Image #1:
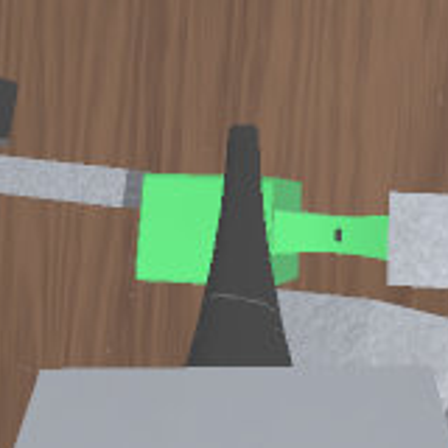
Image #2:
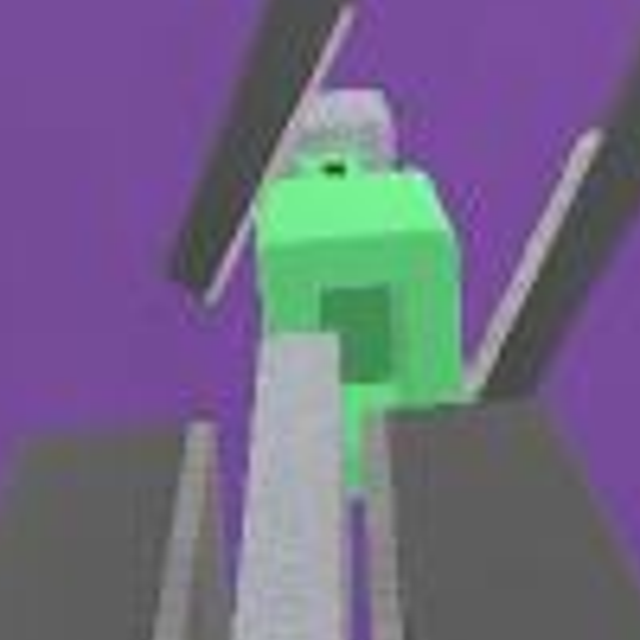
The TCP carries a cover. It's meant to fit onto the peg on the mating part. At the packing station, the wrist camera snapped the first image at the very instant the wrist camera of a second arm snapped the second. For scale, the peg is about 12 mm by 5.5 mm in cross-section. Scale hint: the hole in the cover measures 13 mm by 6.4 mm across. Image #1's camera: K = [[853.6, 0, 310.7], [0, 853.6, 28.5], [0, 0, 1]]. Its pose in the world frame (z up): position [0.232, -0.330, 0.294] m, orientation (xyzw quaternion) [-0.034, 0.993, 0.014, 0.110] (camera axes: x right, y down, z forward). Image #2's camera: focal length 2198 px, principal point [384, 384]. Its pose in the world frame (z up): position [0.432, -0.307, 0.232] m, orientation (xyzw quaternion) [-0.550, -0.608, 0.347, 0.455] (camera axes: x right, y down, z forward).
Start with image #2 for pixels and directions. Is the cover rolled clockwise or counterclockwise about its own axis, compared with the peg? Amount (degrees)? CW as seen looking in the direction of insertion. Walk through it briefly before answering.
Across its leading end, its midline runs from [271, 378] to [462, 361]
Matched to the peg, that would run from [271, 378] to [462, 361]
So it's rolled about 0°
=> 0 deg
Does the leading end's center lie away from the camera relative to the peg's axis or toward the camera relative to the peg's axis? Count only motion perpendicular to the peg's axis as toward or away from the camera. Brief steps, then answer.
Image #2: leading end at [367, 370], peg at [305, 411]
Image #1: leading end at [164, 224], peg at [139, 189]
Let g be the gap along the axis, d the offset away from image #2's camera, and s the offset to the right in image #2
s ≈ 4.6 mm
In image #2 it looks 3.2 mm out along the axis: 0.34 g - 0.94 d + 0.04 s = 3.2
In image #1 it looks 4.3 mm out along the axis: 0.93 g + 0.36 d + 0.03 s = 4.3
Solving: g = 5.0 mm, d = -1.4 mm
=> Toward
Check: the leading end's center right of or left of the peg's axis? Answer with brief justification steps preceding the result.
Leading end at [367, 370], peg at [305, 411]
Gap along the axis ≈ 5.0 mm
Pushed straight on, it lands at [368, 392]
Its miss has a component of 63.2 px right
Scale that way ≈ 13.8 px/mm
Offset = 63.2 / 13.8 = 4.6 mm
=> Right
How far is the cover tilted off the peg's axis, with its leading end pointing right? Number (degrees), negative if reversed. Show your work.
Leading end at [367, 370]
30 mm back along its center line: [338, 261]
If it were straight, that would be at [361, 260]
The difference has a component of 23.1 px left
At about 11.44 px/mm, that's 23.1 / 11.44 = 2.0 mm
Its rear end leans asin(2.0 / 30) = 4° that way, so its leading end points right
=> 4
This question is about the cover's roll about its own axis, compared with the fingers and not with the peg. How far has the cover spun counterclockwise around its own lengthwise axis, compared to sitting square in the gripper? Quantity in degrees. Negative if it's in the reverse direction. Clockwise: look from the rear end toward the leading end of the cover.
-30
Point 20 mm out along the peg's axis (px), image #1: [268, 204]
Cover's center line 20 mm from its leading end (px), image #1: [297, 231]
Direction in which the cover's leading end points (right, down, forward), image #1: [-0.98, 0.00, 0.18]
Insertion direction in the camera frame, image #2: [0.02, 0.33, -0.94]
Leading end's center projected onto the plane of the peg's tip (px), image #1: [132, 221]
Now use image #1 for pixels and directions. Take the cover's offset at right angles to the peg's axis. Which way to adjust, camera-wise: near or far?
Far.
